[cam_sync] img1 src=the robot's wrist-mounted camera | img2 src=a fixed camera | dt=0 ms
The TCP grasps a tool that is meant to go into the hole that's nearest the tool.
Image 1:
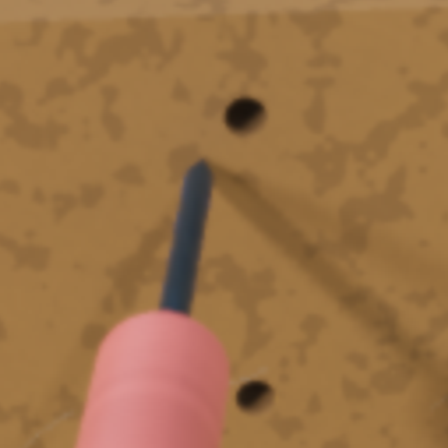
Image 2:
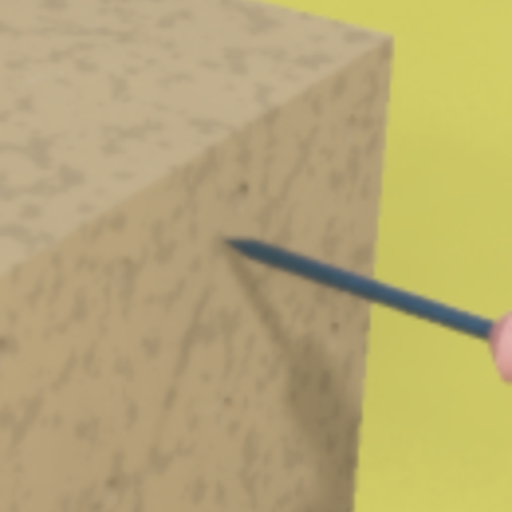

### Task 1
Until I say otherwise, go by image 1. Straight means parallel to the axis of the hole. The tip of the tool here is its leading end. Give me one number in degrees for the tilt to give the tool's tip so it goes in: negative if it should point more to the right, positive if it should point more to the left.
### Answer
+6°
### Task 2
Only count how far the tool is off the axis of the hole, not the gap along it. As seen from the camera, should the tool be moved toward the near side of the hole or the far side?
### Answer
near
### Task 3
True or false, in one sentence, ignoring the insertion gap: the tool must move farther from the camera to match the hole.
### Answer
False, it must not move farther from the camera.
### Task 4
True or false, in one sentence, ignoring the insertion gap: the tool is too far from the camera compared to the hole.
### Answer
True, it is too far from the camera.
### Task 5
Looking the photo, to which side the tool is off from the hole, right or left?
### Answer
Left
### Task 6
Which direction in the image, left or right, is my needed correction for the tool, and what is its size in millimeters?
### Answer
Right, 3 mm
